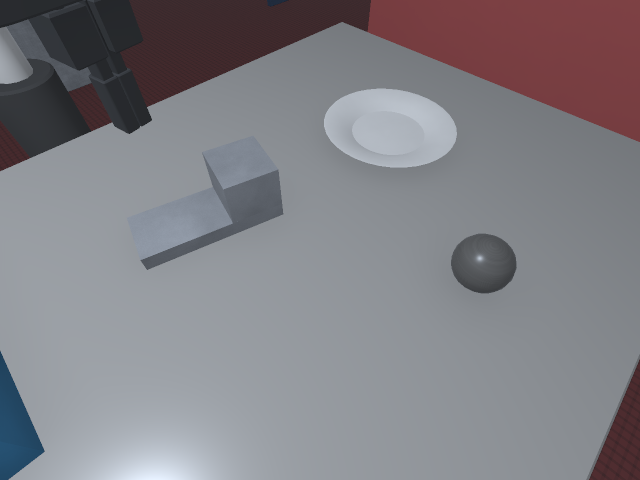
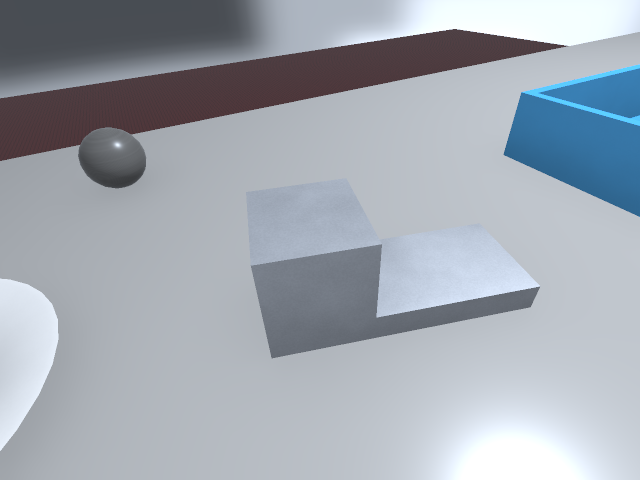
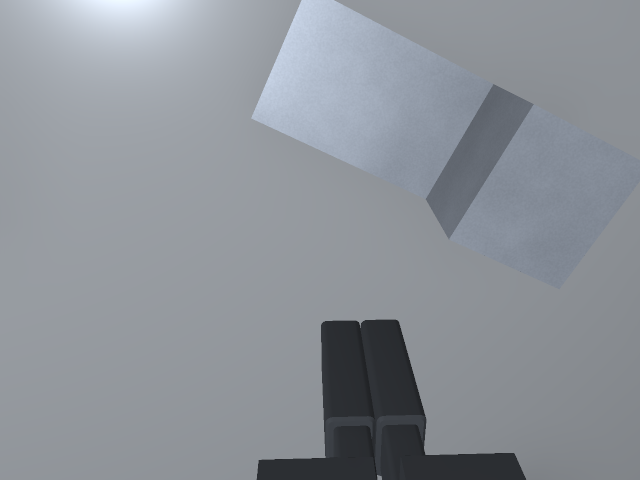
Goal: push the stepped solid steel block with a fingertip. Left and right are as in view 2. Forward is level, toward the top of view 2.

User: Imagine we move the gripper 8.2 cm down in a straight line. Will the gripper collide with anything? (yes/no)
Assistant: no
